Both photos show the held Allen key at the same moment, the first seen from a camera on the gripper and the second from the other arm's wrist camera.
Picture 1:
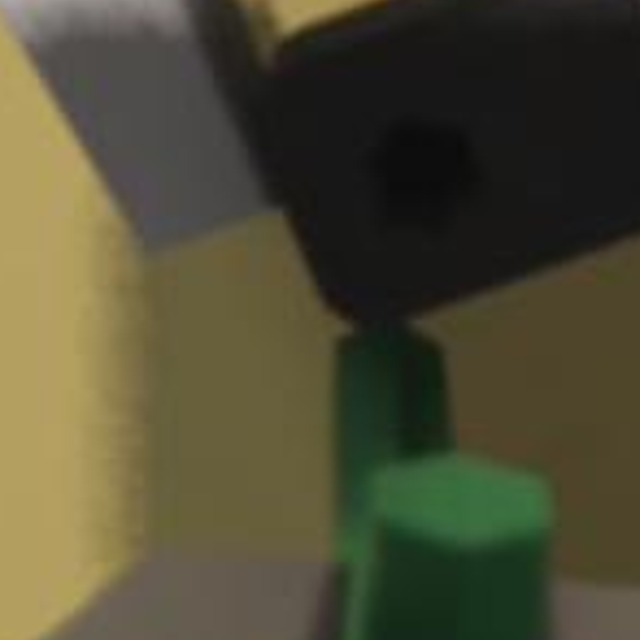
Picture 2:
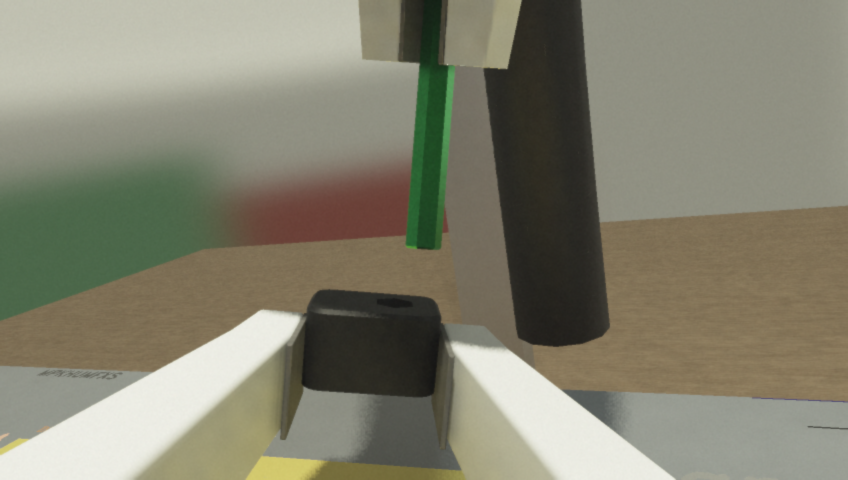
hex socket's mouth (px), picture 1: (422, 178)
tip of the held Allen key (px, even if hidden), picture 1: (385, 369)
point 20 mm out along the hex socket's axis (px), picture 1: (416, 257)
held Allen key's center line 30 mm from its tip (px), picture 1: (399, 606)
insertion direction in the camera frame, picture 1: [-0.03, -0.25, 0.97]
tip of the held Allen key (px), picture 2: (423, 249)
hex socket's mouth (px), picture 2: (394, 302)
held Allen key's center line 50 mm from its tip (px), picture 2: (440, 20)
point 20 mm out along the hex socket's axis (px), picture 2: (403, 206)
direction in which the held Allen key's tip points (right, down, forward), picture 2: [-0.08, 1.00, -0.01]
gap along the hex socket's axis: 10.4 mm
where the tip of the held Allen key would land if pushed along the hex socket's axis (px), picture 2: (418, 295)
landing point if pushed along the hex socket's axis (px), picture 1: (390, 322)

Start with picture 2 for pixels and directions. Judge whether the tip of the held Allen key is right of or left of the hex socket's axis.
right

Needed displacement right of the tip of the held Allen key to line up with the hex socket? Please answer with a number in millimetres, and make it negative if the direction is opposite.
-5.0

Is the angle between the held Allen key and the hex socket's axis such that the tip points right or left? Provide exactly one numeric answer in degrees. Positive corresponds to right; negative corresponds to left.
1

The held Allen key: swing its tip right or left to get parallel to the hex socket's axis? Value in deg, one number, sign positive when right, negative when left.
-1

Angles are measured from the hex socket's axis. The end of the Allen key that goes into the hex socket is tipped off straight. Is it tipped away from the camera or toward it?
toward

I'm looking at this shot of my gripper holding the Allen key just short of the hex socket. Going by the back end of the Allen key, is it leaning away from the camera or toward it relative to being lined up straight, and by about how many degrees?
Away from the camera, 8°

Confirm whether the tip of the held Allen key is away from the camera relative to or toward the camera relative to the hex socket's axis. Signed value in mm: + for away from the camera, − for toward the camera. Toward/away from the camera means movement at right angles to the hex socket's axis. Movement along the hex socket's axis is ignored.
8.5

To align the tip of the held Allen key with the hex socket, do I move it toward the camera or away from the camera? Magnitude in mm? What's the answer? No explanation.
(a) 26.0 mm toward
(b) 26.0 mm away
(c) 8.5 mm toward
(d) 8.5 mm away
c

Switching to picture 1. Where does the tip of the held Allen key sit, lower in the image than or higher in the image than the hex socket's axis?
lower

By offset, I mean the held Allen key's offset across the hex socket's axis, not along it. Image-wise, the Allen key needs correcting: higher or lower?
Higher

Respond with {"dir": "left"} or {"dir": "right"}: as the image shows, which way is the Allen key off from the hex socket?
{"dir": "left"}

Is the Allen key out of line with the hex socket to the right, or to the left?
left
